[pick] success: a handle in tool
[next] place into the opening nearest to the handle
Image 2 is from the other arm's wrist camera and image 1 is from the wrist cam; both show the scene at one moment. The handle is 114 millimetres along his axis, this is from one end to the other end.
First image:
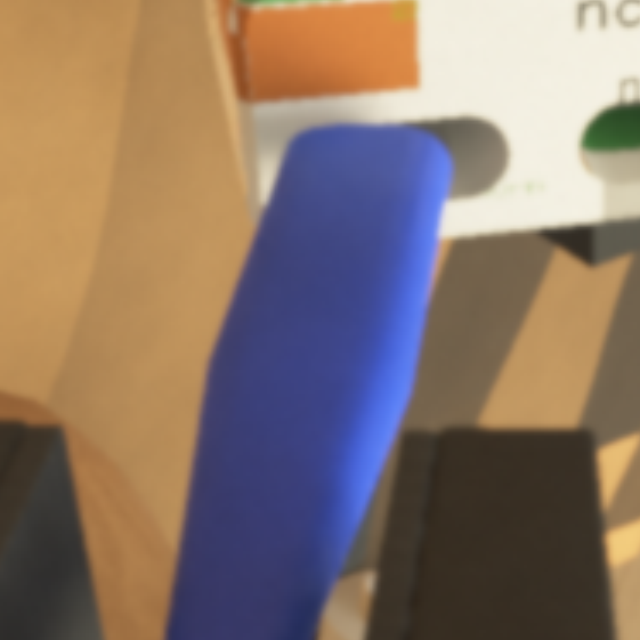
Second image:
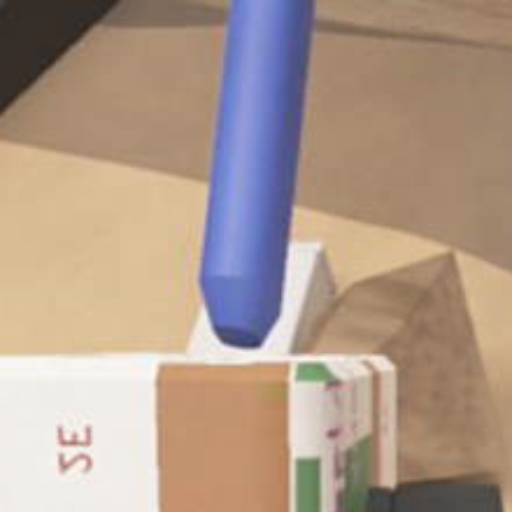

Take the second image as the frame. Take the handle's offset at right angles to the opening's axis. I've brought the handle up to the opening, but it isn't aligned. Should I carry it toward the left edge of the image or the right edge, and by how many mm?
The left edge, 3.8 mm

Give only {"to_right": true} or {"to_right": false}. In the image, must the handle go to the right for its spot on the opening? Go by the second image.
{"to_right": false}

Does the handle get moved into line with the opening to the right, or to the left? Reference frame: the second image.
left

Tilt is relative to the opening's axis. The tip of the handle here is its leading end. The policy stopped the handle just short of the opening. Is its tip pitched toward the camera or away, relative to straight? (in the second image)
Its tip is pitched toward the camera.

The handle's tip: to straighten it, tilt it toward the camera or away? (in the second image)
Away, by 14.2°.

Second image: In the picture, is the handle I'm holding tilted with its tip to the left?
Yes

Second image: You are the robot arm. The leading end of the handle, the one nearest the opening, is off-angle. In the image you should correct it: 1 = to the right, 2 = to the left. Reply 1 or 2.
1

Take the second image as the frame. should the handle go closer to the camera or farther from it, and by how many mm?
closer to the camera, 4.0 mm
